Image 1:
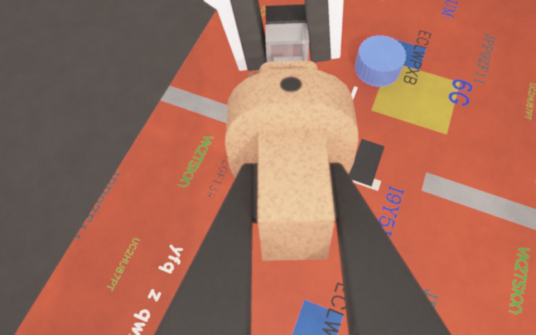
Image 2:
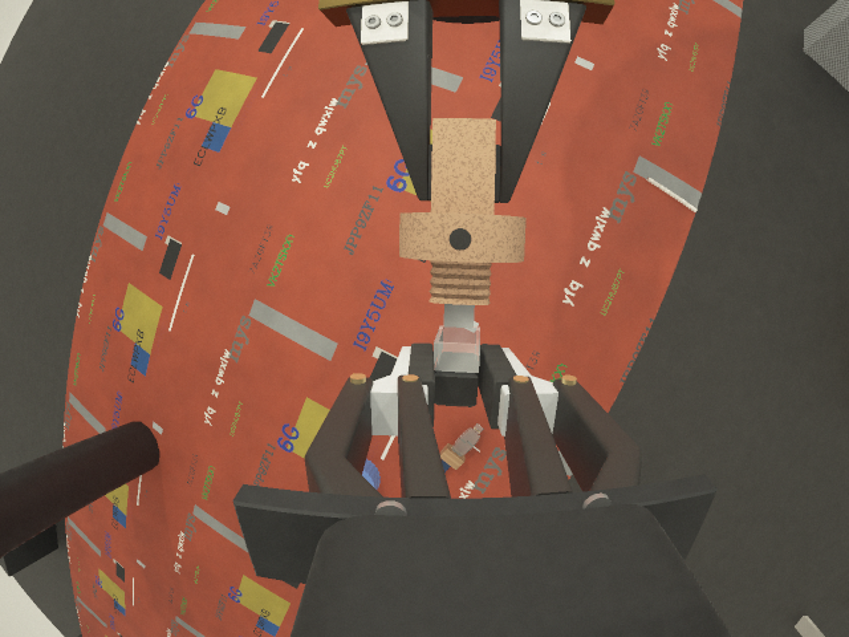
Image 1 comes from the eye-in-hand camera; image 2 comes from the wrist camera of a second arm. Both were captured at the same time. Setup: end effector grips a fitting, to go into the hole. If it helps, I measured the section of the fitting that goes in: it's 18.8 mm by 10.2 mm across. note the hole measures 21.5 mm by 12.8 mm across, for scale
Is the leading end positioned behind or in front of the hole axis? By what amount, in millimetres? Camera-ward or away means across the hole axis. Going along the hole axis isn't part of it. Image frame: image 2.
0.1 mm in front
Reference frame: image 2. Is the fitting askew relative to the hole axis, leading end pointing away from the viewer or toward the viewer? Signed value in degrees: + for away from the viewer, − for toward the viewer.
0
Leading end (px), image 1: (287,75)
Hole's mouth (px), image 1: (287,66)
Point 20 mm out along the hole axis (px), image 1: (289,104)
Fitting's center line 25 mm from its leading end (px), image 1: (289,124)
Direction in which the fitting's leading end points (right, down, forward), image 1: [-0.01, -0.81, 0.58]
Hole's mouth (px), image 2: (458,334)
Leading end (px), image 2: (459,321)
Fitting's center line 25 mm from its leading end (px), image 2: (462,252)
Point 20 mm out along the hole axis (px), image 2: (460,280)
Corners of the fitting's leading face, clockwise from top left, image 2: (447,315), (473,316), (472,328), (444,326)
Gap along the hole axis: 4.9 mm
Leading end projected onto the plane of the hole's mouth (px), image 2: (459,334)
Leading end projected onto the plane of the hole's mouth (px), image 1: (287,66)
